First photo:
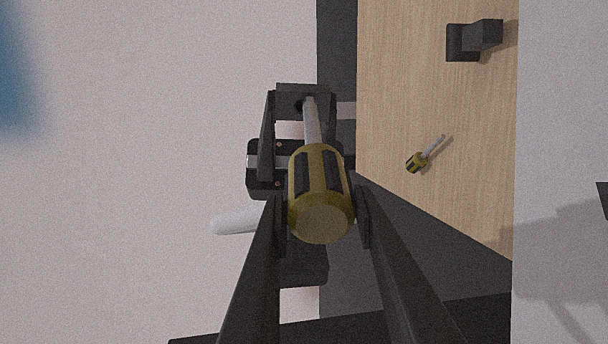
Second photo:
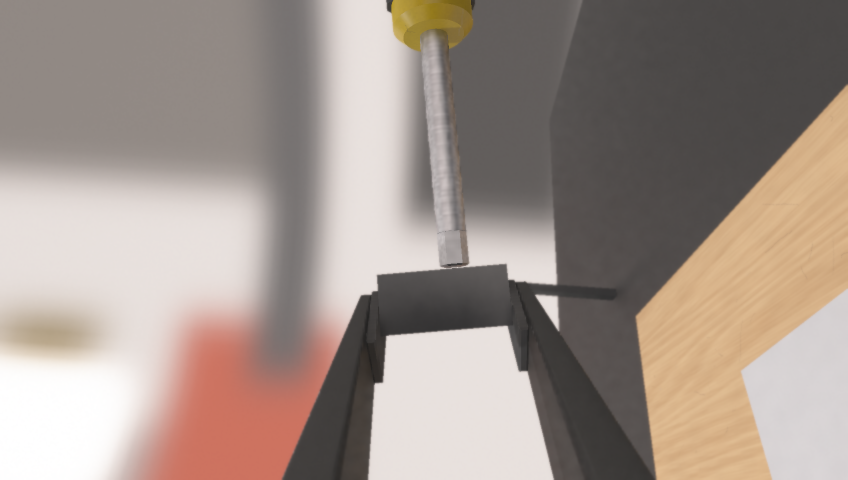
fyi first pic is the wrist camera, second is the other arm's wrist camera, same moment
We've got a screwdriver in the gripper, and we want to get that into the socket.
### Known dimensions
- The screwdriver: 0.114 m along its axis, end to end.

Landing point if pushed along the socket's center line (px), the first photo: (309, 100)
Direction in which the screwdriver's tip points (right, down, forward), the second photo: [0.08, 0.99, -0.13]
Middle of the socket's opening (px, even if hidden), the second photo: (439, 272)
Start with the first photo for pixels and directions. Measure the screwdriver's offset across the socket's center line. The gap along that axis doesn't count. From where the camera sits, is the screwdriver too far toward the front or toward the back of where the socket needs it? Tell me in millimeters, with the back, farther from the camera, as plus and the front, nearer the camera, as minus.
-3 mm
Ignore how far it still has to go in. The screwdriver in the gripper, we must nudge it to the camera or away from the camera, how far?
Away from the camera, 3 mm.
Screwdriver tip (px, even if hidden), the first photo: (309, 101)
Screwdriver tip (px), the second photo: (454, 266)
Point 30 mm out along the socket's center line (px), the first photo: (302, 127)
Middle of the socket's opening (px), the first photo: (301, 106)
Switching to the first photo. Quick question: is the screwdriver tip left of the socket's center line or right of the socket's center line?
Right
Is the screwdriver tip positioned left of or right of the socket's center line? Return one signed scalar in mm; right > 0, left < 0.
5
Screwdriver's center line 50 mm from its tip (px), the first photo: (313, 140)
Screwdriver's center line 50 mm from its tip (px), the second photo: (439, 103)
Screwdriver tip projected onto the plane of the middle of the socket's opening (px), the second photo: (455, 272)
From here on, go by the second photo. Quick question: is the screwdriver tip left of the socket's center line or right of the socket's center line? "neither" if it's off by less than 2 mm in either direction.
Right
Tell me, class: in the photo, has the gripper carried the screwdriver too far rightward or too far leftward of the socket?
It has carried it too far rightward.
